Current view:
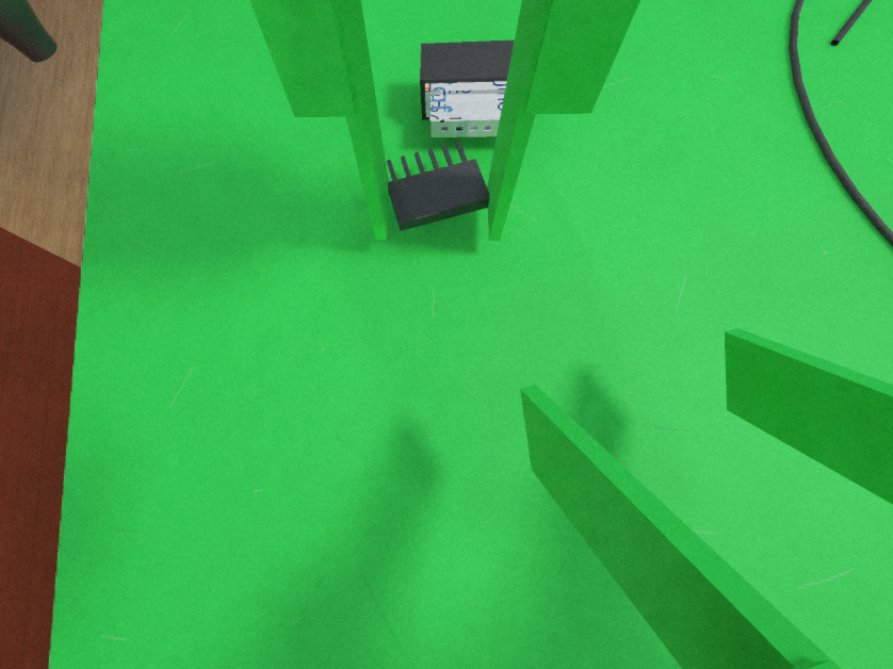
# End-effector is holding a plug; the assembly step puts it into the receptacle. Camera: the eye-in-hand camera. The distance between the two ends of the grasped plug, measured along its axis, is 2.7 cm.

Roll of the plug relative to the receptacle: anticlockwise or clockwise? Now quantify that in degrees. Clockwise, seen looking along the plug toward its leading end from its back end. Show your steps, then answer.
Across its leading end, its midline runs from [386, 161] to [459, 142]
Matched to the receptacle, that would run from [386, 161] to [459, 141]
So it's rolled about 1° clockwise
Answer: 1° clockwise
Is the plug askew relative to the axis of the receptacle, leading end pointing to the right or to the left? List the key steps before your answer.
Leading end at [423, 151]
20 mm back along its center line: [439, 198]
If it were straight, that would be at [421, 201]
The difference has a component of 17.5 px to the right
At about 2.95 px/mm, that's 17.5 / 2.95 = 5.9 mm
Its back end leans asin(5.9 / 20) = 17° that way, so its leading end points to the left
Answer: Left
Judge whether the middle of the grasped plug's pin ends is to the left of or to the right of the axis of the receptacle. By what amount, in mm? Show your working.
Leading end at [423, 151], receptacle at [480, 128]
Gap along the axis ≈ 9.1 mm
Pushed straight in, it lands at [423, 130]
Its miss has a component of 56.6 px to the left
Scale that way ≈ 2.8 px/mm
Offset = 56.6 / 2.8 = 20.2 mm
Answer: 20.2 mm left
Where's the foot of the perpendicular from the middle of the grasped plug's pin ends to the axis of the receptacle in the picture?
[480, 150]
